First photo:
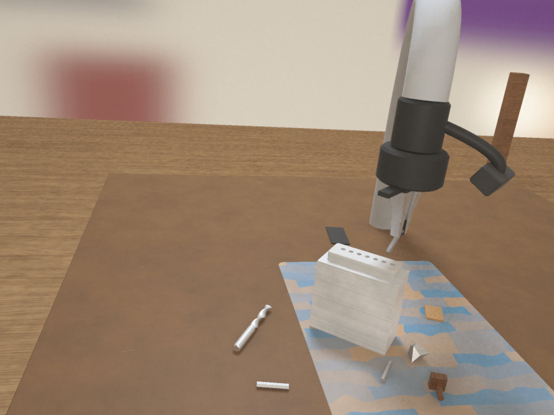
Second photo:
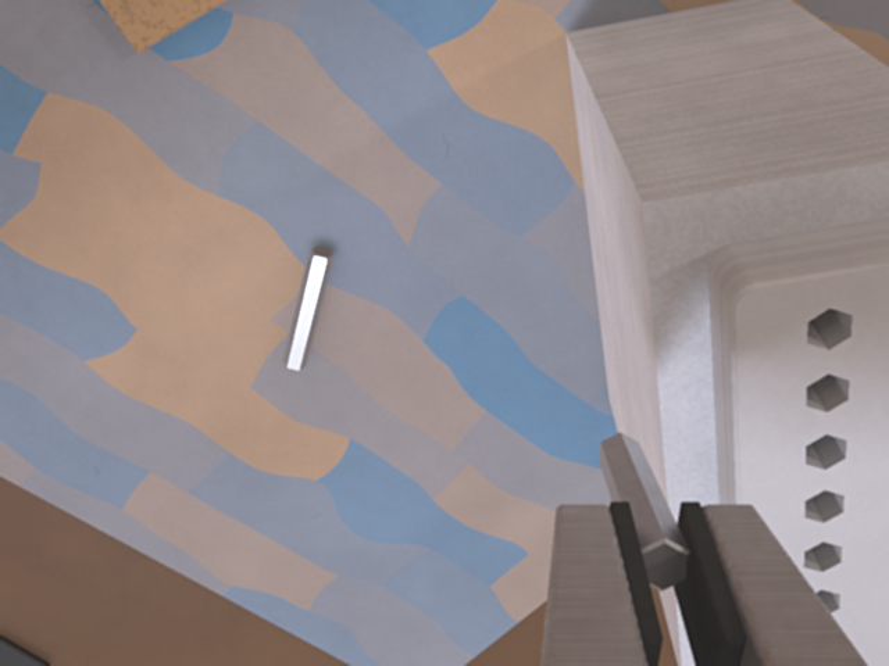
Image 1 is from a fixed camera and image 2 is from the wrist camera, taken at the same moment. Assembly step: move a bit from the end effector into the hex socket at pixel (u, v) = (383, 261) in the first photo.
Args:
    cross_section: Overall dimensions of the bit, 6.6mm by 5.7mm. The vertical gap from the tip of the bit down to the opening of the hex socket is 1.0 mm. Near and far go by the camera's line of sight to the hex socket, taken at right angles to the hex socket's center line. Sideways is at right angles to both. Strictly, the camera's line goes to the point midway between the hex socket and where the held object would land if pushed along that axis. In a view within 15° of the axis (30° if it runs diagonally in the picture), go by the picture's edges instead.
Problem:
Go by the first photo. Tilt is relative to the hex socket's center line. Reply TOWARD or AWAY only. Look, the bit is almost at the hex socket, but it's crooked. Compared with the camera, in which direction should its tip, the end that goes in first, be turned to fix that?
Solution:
TOWARD
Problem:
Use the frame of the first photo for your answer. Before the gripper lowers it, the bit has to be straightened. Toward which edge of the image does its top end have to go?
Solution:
Left
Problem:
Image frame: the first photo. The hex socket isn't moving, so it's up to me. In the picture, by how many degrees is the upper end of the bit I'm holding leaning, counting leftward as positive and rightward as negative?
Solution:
-18°
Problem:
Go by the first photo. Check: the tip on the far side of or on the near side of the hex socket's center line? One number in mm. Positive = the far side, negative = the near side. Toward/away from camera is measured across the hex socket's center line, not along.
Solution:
30.8
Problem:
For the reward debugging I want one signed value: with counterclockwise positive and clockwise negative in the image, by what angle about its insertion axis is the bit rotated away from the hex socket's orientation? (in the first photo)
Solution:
-11°
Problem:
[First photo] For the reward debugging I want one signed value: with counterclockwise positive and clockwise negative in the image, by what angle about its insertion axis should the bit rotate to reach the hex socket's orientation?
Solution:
11°
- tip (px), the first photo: (388,251)
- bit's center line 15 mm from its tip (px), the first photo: (393,242)
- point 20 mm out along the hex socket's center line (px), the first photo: (386,247)
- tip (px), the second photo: (618,451)
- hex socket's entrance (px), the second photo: (827,393)
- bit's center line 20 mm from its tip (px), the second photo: (640,506)
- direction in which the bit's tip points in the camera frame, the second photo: [0.04, -0.23, 0.97]
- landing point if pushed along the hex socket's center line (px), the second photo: (617,447)
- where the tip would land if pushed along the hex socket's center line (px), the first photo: (388,251)
